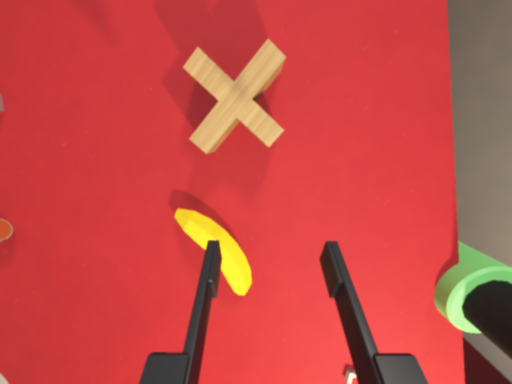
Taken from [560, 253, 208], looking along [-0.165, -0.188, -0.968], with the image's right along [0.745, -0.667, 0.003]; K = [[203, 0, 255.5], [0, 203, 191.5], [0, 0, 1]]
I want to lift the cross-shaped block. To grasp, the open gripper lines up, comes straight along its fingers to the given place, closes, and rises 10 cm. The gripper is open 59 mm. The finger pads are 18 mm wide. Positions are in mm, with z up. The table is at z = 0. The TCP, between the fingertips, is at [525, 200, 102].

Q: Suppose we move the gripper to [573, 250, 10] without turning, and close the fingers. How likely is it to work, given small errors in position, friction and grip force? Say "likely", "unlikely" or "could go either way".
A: unlikely

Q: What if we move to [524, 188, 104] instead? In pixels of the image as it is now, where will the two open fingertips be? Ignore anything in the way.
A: [232, 267] and [334, 268]

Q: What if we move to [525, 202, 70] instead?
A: [226, 225] and [307, 225]

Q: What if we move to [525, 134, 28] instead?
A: [280, 255] and [339, 256]

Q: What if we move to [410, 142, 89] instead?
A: [171, 377] and [245, 377]

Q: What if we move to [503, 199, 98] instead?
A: [197, 269] and [292, 269]

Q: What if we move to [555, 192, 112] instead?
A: [269, 235] and [383, 236]

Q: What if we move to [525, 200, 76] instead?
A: [227, 230] and [310, 231]

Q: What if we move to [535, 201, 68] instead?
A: [237, 216] and [317, 217]
